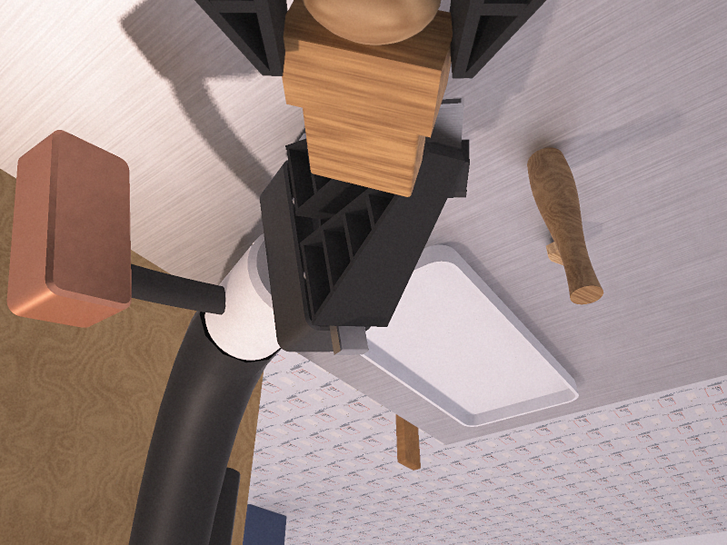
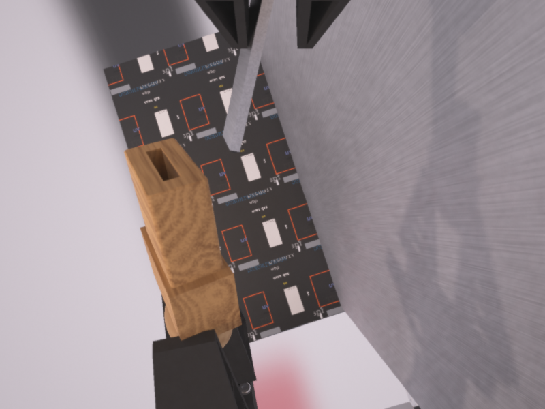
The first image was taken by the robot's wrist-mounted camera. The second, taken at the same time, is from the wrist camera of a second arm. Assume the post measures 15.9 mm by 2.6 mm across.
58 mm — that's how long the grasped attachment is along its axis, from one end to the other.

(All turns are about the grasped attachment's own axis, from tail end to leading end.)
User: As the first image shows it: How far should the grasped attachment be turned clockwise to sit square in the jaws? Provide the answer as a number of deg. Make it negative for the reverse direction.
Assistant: -16
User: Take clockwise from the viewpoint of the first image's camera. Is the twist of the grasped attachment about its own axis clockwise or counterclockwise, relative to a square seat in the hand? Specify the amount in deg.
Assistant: Clockwise, 16°
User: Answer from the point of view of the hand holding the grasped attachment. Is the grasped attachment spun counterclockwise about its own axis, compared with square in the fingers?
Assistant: No
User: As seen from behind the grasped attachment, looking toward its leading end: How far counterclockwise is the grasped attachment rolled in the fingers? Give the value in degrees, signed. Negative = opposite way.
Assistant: -16
